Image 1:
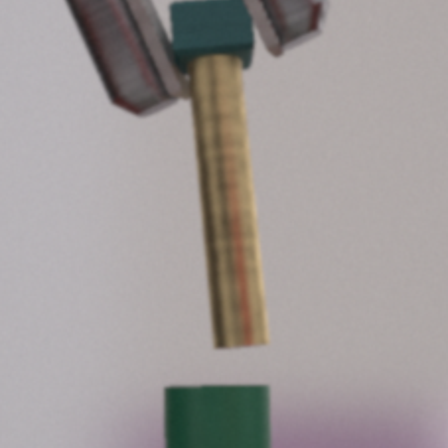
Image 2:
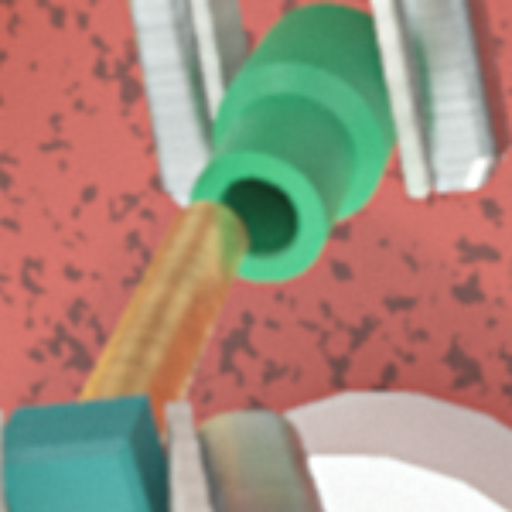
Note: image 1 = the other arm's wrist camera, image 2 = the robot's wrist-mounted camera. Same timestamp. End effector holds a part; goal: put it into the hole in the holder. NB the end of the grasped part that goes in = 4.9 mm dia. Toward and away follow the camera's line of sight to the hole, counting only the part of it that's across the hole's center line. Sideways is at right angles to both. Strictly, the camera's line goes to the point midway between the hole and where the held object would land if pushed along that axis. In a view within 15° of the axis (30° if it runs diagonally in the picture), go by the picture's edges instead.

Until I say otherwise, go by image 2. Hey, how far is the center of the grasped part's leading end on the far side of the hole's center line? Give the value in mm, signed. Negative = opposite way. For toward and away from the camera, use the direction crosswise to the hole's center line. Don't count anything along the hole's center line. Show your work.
Image 2: tip at x=208, y=238, hole at x=256, y=217
Image 1: tip at x=241, y=346, hole at x=216, y=385
Let g be the gap along the axis, d the offset away from image 2's camera, and s the offset to the right in image 2
s ≈ -1.9 mm
In image 2 it looks 2.6 mm out along the axis: 0.52 g + 0.86 d + 0.01 s = 2.6
In image 1 it looks 3.2 mm out along the axis: 1.0 g - 0.01 d - 0.01 s = 3.2
Solving: g = 3.2 mm, d = 1.1 mm
So: +1.1
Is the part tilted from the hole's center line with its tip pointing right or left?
Left
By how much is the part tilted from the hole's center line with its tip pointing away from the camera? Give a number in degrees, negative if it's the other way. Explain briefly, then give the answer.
Tip at x=208, y=238
20 mm back along its center line: x=127, y=407
If it were straight, that would be at x=101, y=415
The difference has a component of 20.0 px toward the camera
At about 15.61 px/mm, that's 20.0 / 15.61 = 1.3 mm
Its tail end leans asin(1.3 / 20) = 4° that way, so its tip points away from the camera
So: +4
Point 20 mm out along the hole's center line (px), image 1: x=213, y=154
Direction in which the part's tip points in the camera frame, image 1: [0.09, 0.97, -0.21]
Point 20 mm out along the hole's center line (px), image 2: x=160, y=388
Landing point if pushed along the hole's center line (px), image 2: x=222, y=214
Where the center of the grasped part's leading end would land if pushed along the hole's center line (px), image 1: x=242, y=385
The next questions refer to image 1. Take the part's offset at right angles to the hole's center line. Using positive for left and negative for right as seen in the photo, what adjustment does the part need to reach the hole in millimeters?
+2.2 mm
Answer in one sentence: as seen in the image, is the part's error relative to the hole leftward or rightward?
Its error is rightward.
